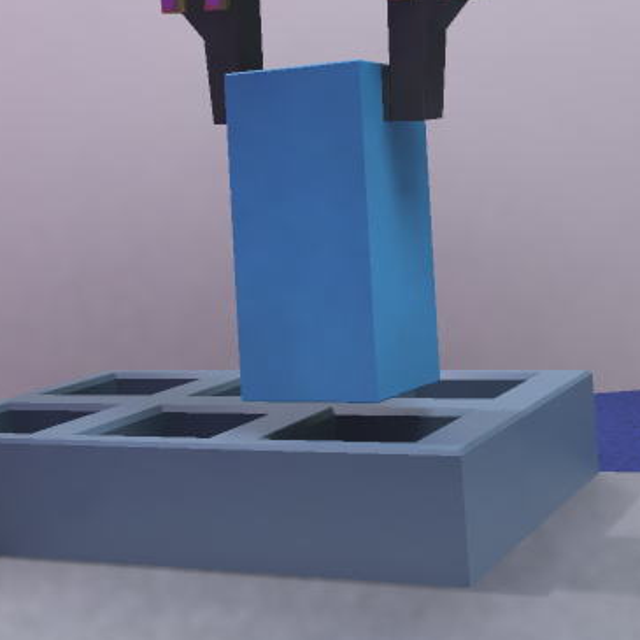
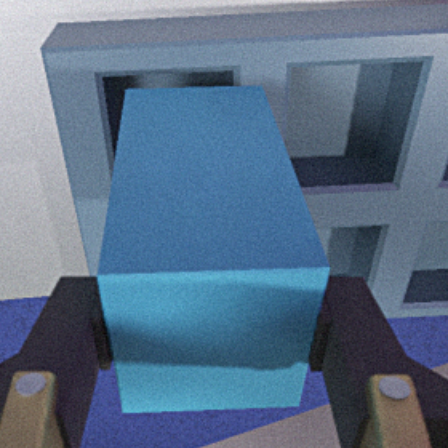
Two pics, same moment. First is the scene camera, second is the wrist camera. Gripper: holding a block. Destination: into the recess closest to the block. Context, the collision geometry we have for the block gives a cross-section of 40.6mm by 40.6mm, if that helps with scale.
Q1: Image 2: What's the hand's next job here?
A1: Tilt the block's tail end 2 degrees toward the viewer, pivoting on its tip. Move the block 7.4 mm to the left. Then guide it straight in.

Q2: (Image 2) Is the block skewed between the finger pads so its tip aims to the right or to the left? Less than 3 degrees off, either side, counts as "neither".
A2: Left
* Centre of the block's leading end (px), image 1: (343, 391)
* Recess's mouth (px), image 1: (369, 423)
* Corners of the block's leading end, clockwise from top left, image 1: (244, 401), (314, 381), (438, 381), (377, 403)
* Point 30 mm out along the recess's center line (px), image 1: (362, 313)
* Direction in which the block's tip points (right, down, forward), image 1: [0.06, 1.00, -0.02]
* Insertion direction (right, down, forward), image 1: [0.07, 1.00, 0.01]
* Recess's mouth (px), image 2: (172, 140)
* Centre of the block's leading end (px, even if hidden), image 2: (194, 151)
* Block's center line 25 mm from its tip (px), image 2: (198, 190)
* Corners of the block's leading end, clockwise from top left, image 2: (128, 90), (260, 86), (251, 202), (139, 206)
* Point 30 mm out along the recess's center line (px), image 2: (172, 182)
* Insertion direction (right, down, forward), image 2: [-0.03, -0.67, 0.74]
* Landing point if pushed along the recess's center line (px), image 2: (193, 140)
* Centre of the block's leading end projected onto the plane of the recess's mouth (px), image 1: (345, 422)
